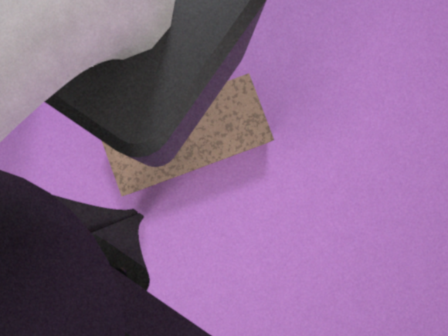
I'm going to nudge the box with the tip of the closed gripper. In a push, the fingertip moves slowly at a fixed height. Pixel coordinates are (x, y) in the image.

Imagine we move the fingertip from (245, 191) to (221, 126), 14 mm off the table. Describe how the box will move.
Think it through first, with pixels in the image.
In the image, it goes mostly up.
The center of mass is at (187, 136).
The push's line passes right of the center of mass.
Pushing up, right of the center of mass, turns it counterclockwise.
Answer: It slides, and turns counterclockwise by about 25° (seen from above).
